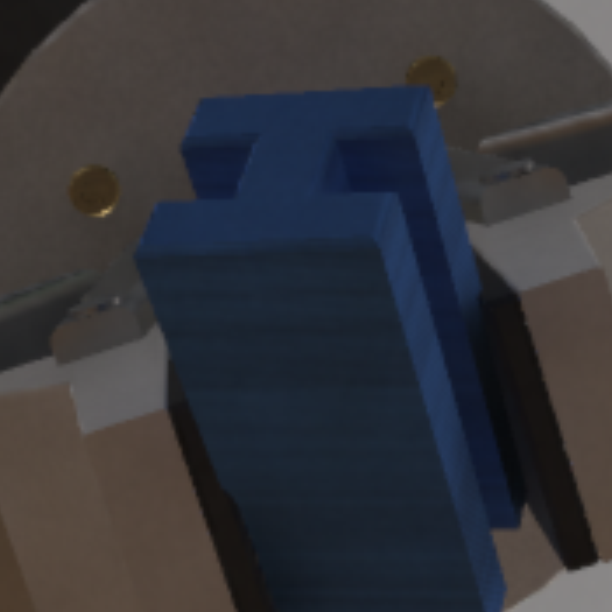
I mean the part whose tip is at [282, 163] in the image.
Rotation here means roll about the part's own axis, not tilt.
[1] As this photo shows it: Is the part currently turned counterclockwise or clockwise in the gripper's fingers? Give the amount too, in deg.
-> 25° clockwise

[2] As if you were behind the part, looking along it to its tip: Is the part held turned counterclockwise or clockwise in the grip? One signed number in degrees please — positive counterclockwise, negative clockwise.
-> 25

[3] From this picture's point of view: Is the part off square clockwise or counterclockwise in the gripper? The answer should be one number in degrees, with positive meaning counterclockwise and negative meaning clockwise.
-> -25

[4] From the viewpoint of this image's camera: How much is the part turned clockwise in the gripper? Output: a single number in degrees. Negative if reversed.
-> 25
